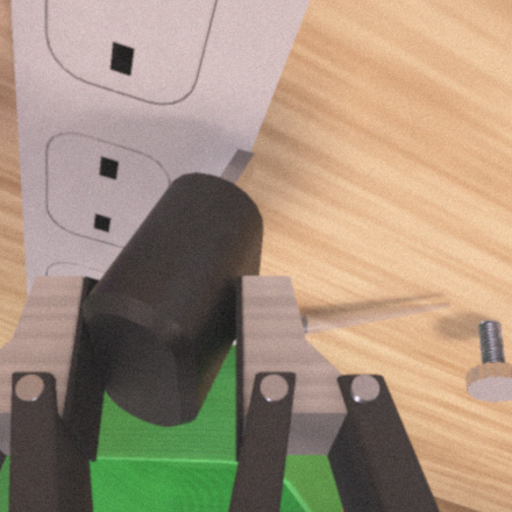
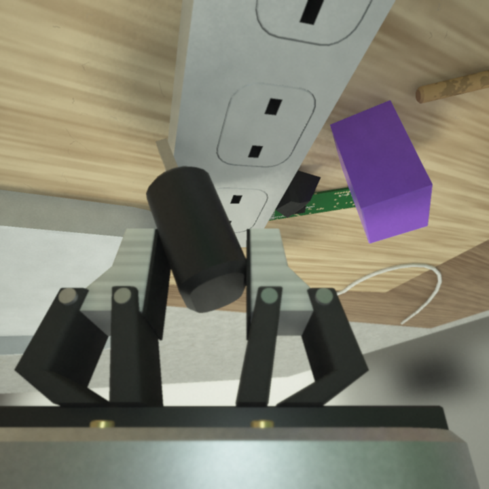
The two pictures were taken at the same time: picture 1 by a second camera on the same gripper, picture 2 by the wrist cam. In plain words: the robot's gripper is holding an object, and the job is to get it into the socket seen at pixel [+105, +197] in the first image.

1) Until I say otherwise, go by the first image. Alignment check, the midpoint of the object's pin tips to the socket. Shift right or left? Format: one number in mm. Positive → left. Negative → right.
33.7
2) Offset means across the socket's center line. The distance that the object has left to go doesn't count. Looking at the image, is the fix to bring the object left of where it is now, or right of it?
The fix is to bring it left.
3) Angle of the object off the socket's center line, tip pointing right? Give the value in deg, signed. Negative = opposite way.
14.5
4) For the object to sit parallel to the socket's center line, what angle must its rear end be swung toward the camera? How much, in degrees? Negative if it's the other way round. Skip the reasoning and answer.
-1.0
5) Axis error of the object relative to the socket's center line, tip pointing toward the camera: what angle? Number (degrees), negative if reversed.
-1.0
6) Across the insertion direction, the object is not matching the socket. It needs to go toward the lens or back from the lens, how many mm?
Back from the lens, 18.4 mm.
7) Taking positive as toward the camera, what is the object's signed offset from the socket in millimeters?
+18.4 mm
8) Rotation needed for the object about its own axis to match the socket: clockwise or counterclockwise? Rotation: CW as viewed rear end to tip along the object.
clockwise
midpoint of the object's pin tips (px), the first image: (244, 197)
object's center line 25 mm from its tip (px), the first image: (202, 266)
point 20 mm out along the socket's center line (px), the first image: (83, 255)
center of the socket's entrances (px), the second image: (263, 130)
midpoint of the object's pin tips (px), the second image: (167, 163)
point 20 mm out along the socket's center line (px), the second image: (273, 172)
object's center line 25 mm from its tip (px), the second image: (188, 217)
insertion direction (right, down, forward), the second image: [-0.15, -0.87, 0.47]
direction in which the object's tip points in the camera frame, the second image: [-0.38, -0.85, 0.36]
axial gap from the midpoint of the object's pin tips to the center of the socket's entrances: 2.8 mm
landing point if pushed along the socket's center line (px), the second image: (167, 158)
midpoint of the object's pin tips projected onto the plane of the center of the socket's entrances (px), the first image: (246, 189)
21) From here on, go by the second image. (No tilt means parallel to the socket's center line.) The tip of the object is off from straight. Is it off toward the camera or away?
toward
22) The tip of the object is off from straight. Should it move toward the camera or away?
away
